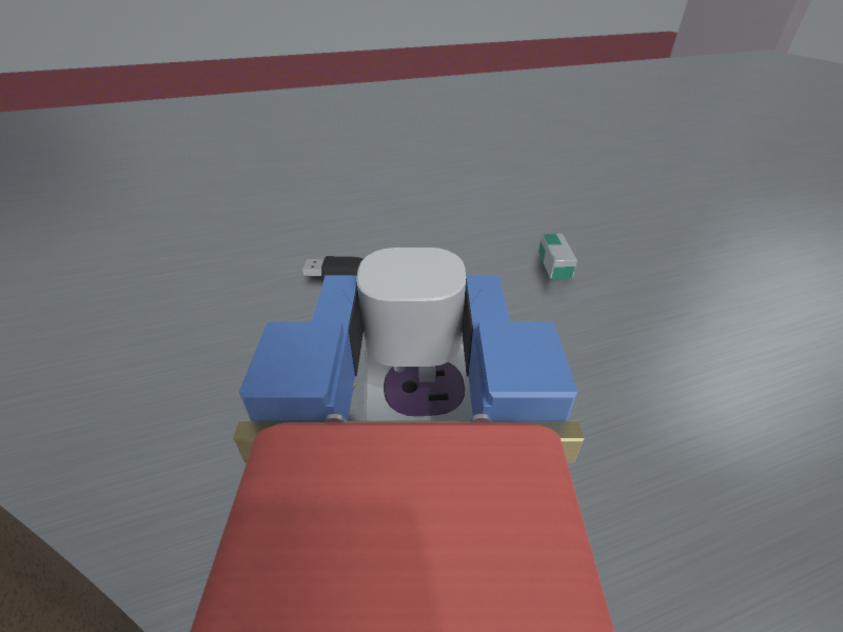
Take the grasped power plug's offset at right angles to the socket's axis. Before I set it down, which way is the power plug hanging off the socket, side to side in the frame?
Left

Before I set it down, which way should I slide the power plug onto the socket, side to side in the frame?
Right

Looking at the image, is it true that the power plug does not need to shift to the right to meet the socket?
No

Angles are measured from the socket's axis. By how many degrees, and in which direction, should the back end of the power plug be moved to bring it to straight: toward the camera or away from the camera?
3°, away from the camera

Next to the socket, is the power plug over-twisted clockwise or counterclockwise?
clockwise

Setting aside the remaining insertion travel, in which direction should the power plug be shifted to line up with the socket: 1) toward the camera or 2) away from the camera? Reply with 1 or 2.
1

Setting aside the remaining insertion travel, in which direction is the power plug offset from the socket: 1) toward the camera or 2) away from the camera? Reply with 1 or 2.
2

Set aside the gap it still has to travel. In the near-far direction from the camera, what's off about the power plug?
It's too far from the camera.
